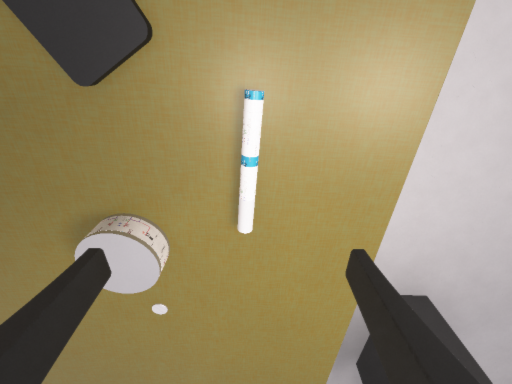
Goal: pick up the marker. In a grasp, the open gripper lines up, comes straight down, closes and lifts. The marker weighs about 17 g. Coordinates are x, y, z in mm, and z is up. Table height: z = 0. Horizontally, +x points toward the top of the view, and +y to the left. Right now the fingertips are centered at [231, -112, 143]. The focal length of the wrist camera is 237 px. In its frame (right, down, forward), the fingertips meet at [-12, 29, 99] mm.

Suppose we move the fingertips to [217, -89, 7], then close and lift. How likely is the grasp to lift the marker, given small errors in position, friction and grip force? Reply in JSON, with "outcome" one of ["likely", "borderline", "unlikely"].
{"outcome": "likely"}
